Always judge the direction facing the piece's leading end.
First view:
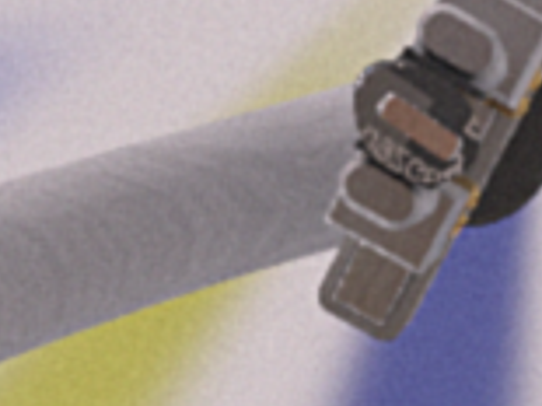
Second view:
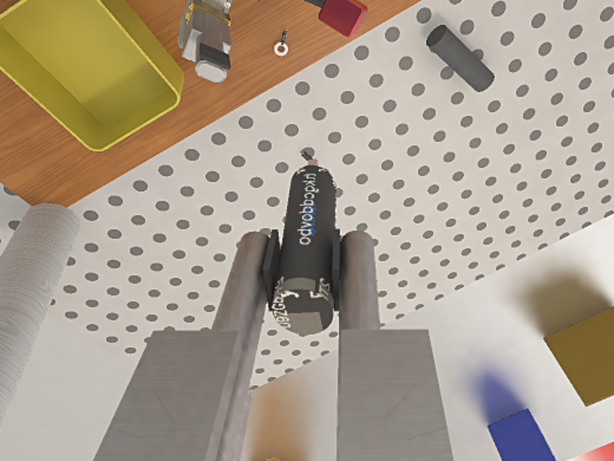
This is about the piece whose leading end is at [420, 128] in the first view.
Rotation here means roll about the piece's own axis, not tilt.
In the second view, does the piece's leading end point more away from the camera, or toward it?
Away
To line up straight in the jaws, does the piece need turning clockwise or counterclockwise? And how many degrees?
Counterclockwise, 4 degrees
